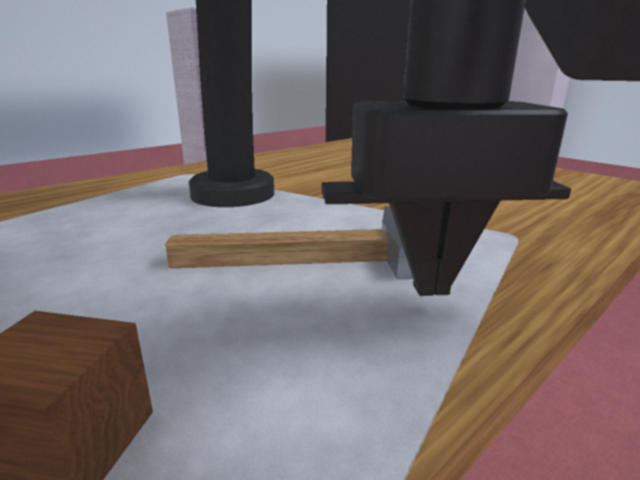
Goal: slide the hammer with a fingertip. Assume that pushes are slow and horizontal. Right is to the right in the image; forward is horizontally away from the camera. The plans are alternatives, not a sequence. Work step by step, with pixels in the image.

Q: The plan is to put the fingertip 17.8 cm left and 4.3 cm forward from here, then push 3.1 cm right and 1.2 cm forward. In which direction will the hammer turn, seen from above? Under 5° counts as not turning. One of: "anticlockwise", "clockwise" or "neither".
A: Center of mass: (388, 242)
Path: (147, 257) to (199, 250)
Looking along the push, its line passes 3.2 cm left of the center of mass.
The fingertip meets that side 67° from head-on, so it slides along it, and the force ends up near the center of mass.
Answer: neither

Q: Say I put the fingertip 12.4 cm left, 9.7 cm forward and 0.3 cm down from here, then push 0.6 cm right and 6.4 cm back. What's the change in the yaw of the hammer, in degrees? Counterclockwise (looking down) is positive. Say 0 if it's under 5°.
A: Center of mass: (388, 242)
Path: (243, 231) to (235, 267)
Looking along the push, its line passes 10.8 cm right of the center of mass.
Pushing on the right turns it counterclockwise.
Answer: 26

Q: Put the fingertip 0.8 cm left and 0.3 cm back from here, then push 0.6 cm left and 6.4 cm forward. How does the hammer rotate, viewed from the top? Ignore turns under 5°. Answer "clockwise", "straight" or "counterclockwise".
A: Center of mass: (388, 242)
Path: (417, 293) to (390, 247)
Looking along the push, its line passes 0.2 cm left of the center of mass.
That leaves almost no lever to turn it.
Answer: straight
